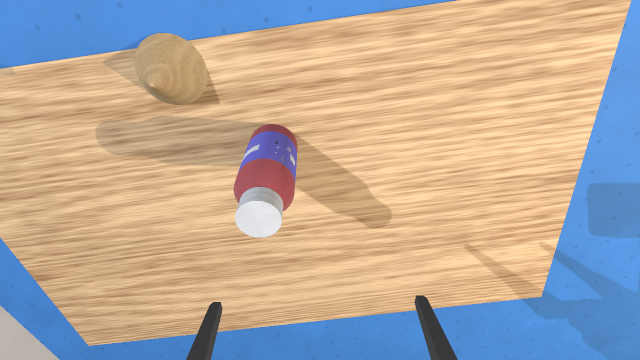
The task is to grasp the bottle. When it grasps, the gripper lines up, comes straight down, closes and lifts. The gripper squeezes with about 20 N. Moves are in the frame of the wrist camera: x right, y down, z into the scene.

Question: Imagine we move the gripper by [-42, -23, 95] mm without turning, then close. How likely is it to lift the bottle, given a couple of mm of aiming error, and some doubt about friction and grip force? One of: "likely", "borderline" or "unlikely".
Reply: likely

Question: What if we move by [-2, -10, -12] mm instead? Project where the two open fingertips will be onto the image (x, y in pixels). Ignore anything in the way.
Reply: [203, 286] and [420, 279]

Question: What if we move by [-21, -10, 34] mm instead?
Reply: [196, 253] and [345, 248]

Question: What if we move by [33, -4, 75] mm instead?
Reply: [320, 248] and [437, 244]

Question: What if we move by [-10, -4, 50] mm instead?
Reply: [231, 260] and [366, 255]

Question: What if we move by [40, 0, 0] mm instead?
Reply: [341, 305] and [534, 299]

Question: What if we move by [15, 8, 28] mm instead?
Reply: [276, 300] and [432, 295]

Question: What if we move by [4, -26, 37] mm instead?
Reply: [254, 215] and [400, 211]

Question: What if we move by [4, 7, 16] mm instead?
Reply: [244, 308] and [414, 302]
